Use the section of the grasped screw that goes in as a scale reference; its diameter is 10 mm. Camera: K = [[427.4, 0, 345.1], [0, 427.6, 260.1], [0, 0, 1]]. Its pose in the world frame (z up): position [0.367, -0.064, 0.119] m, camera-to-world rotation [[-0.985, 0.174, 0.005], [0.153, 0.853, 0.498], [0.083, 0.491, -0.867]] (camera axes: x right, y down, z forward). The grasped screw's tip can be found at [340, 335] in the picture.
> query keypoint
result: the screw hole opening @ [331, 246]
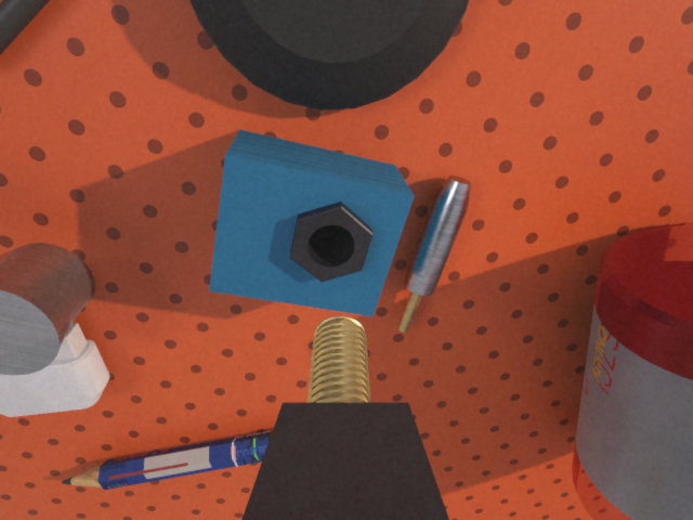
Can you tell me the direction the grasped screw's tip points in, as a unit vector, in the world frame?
[-0.08, 0.03, -1.00]

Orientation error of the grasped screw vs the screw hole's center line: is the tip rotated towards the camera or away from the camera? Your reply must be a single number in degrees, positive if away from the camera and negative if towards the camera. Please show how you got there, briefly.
If it were straight, the grasped screw would be seen about 40° from end-on
It's seen about 39° from end-on
Its rear end leans 40 - 39 = 1° towards the camera, so its tip points away from the camera
Answer: 1

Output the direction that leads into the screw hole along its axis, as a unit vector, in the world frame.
[0.00, 0.00, -1.00]

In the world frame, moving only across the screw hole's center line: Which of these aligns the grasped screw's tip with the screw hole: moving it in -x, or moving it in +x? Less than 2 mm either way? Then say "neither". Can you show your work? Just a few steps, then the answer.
Move right ≈ 0.3 mm, along [-1.00, 0.07, 0.00]
Move away from the camera ≈ -4.3 mm, along [0.07, 1.00, 0.00]
x: 0.3 × -1.0 + -4.3 × 0.07 = -0.6 mm
Answer: neither

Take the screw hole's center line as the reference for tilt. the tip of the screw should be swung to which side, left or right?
left

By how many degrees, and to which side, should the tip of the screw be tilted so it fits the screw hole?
5° to the left

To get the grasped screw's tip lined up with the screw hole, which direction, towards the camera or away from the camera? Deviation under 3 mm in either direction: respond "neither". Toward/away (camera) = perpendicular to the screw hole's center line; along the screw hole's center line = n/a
towards

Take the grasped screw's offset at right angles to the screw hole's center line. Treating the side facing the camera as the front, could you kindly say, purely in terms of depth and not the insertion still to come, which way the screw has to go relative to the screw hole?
Toward the front

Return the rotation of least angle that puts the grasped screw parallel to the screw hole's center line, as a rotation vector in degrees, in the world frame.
[-2, -5, 0]
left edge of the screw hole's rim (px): [307, 249]
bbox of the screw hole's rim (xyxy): [307, 225, 354, 267]

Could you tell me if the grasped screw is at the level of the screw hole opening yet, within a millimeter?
no
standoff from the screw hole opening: 28.0 mm
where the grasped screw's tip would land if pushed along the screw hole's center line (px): [331, 262]
